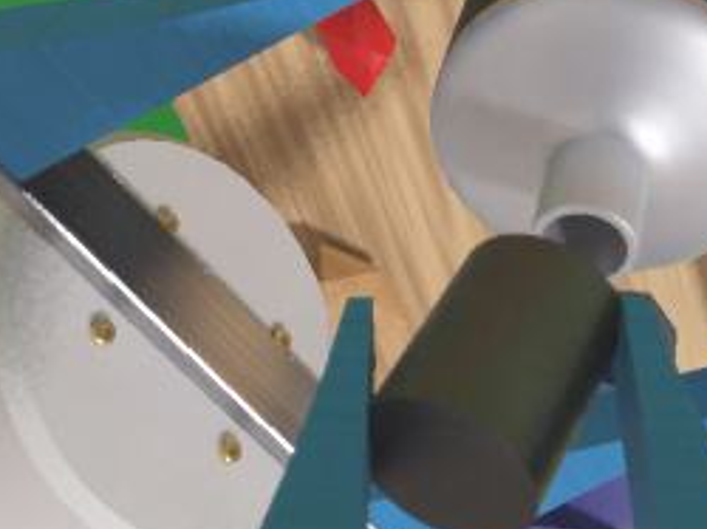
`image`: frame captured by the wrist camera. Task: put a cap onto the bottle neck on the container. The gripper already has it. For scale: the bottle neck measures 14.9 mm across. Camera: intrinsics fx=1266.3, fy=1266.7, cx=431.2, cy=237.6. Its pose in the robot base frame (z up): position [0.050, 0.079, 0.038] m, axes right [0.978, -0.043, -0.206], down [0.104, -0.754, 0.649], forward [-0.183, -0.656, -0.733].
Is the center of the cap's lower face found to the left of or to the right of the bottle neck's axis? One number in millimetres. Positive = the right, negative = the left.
-3.8
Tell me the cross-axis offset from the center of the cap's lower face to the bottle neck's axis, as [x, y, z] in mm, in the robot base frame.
[2.4, -12.1, 0.0]
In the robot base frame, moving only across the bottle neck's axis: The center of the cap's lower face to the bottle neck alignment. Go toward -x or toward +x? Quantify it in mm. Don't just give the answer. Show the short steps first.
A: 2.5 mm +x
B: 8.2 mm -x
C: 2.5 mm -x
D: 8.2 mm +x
Move to the right ≈ 3.8 mm, along [0.99, -0.11, 0.00]
Move further from the camera ≈ 11.8 mm, along [-0.11, -0.99, 0.00]
x: 3.8 × 0.99 + 11.8 × -0.11 = 2.5 mm
Answer: A
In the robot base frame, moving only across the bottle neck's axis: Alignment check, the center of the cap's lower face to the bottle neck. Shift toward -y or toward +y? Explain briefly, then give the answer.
Move to the right ≈ 3.8 mm, along [0.99, -0.11, 0.00]
Move further from the camera ≈ 11.8 mm, along [-0.11, -0.99, 0.00]
y: 3.8 × -0.11 + 11.8 × -0.99 = -12.1 mm
Answer: -y
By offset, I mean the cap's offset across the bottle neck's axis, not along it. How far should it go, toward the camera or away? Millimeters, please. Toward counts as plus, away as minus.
-11.8 mm
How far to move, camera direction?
11.8 mm away from the camera.
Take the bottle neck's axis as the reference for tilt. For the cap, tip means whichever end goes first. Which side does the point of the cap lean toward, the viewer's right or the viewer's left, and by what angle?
The viewer's right, 13°
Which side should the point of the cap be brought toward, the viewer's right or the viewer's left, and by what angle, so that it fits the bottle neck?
The viewer's left, 13°
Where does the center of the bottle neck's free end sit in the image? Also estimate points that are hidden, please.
[582, 248]
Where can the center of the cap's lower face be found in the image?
[541, 302]
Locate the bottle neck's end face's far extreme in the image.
[575, 286]
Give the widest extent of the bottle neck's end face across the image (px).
110 px
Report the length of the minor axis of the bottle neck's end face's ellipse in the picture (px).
81 px
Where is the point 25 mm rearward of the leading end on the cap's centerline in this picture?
[453, 455]
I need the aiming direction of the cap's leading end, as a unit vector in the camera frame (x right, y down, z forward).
[0.42, -0.59, 0.68]
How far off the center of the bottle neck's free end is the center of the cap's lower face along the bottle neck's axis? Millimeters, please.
24.0 mm
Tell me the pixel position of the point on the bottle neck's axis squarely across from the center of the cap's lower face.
[559, 376]
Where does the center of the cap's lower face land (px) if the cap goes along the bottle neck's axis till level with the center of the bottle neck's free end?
[567, 176]
